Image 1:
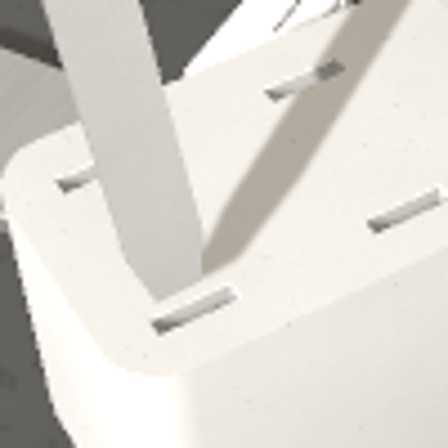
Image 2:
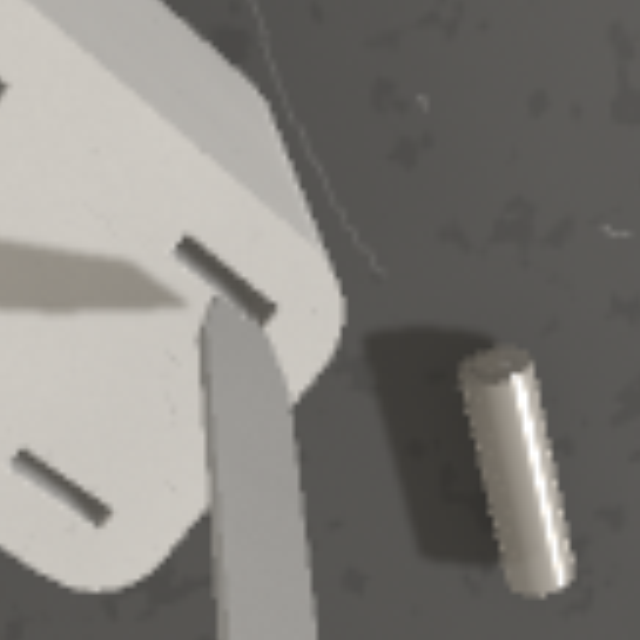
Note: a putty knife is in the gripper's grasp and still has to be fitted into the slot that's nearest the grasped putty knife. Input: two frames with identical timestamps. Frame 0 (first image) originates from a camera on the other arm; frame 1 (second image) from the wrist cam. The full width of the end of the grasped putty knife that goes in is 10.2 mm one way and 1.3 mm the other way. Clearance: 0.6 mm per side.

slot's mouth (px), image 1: x=195, y=308
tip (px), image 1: x=178, y=290
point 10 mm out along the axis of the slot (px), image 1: x=188, y=259
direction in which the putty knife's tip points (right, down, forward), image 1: [0.11, 0.67, 0.73]
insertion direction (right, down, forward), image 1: [-0.02, 0.59, 0.81]
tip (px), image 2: x=239, y=315
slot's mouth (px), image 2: x=224, y=282
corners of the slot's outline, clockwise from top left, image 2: x=186, y=234, x=276, y=308, x=260, y=328, x=170, y=255
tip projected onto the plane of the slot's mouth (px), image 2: x=234, y=297
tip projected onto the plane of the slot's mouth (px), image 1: x=181, y=311

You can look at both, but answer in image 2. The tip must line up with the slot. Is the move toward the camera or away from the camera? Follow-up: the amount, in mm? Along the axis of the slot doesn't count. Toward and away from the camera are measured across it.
toward, 2 mm

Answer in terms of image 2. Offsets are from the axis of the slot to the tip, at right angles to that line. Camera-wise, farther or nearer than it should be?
Farther

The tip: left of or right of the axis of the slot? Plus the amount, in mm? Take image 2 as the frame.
right, 1 mm

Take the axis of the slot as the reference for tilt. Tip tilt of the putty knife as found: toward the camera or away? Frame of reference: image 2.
As found, the tip is tilted 8° toward the camera.

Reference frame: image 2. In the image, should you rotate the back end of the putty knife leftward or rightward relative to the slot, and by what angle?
Rightward, 6°

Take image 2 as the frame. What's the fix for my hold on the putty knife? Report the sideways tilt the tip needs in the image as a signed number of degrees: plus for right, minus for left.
-6°
